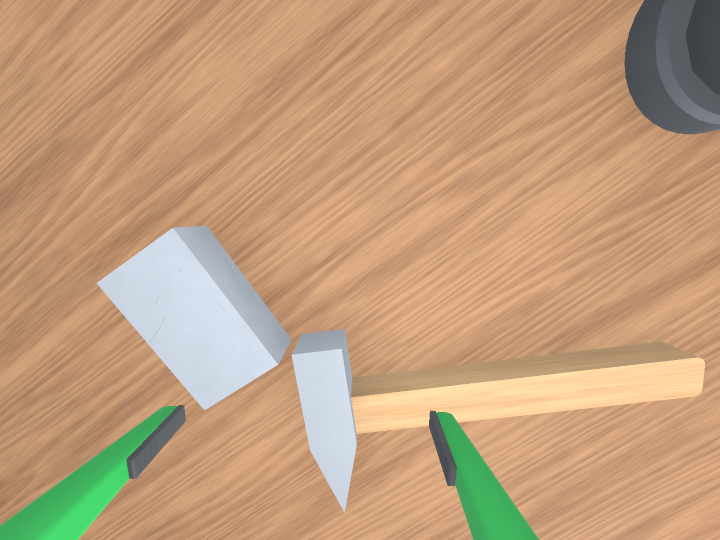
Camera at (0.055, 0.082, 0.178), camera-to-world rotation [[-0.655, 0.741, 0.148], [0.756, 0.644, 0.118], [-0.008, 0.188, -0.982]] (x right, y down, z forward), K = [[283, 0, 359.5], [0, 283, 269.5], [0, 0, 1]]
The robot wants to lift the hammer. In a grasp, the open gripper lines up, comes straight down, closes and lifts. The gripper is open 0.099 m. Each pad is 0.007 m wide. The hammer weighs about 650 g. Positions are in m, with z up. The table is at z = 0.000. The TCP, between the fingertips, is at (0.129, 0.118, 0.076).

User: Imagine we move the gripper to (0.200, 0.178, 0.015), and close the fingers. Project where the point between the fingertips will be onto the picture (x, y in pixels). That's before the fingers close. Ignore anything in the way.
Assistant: (327, 474)

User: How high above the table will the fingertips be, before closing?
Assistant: 0.015 m

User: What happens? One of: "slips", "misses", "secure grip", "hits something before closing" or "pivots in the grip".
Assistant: pivots in the grip

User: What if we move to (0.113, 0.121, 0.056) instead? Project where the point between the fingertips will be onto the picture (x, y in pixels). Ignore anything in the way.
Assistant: (342, 366)

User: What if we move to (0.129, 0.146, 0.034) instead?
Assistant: (360, 392)

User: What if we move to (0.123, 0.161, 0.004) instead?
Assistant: (384, 372)

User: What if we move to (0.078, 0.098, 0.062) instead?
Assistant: (353, 282)
